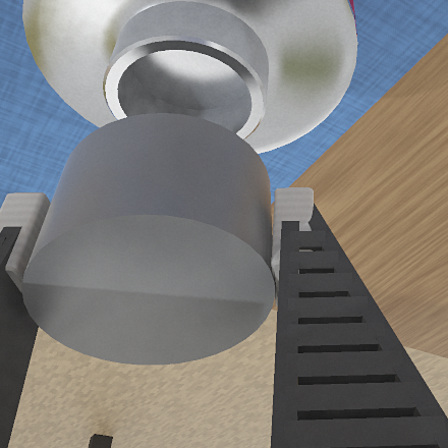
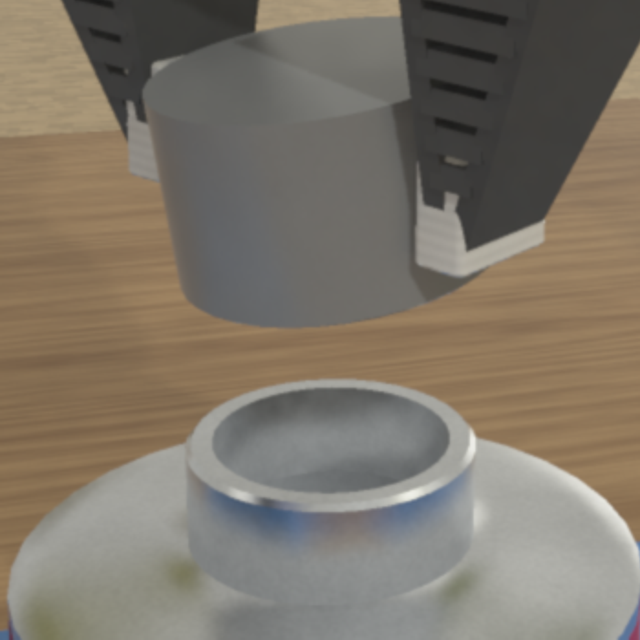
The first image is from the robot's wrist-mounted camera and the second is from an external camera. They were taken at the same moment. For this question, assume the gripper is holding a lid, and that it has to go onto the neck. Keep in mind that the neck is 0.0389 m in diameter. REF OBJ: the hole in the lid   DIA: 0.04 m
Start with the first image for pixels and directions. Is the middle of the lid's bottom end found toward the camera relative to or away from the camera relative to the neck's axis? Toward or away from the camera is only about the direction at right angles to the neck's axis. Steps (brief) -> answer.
The first image: leading end at (169, 192), neck at (185, 101)
The second image: leading end at (343, 256), neck at (331, 437)
Let g be the gap along the axis, d the offset away from the first image's camera, and s the offset to the right in the first image
s ≈ 0.7 mm
In the first image it looks 19.5 mm out along the axis: 0.71 g + 0.71 d = 19.5
In the second image it looks 1.6 mm across the axis (right is positive): 0.87 d - 0.49 s = 1.6
Solving: g = 25.2 mm, d = 2.2 mm
Final answer: away
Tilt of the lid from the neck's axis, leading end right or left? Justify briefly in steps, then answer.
Leading end at (169, 192)
20 mm back along its center line: (157, 269)
If it were straight, that would be at (151, 278)
The difference has a component of 4.4 px right
At about 5.54 px/mm, that's 4.4 / 5.54 = 0.8 mm
Its tail end leans asin(0.8 / 20) = 2° that way, so its leading end points left
Final answer: left
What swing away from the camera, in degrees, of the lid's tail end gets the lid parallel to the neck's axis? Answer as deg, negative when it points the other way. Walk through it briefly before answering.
Leading end at (169, 192)
20 mm back along its center line: (157, 269)
If it were straight, that would be at (151, 278)
The difference has a component of 8.0 px toward the camera
At about 2.77 px/mm, that's 8.0 / 2.77 = 2.9 mm
Its tail end leans asin(2.9 / 20) = 8° that way, so its leading end points away from the camera
Final answer: 8
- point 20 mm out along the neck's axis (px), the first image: (171, 165)
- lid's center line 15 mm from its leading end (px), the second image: (326, 149)
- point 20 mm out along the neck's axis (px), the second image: (331, 299)
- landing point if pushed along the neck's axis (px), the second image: (343, 431)
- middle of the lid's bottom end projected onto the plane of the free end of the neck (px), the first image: (187, 108)
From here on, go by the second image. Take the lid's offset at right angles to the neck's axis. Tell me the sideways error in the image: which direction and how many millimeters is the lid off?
Right, 1.6 mm
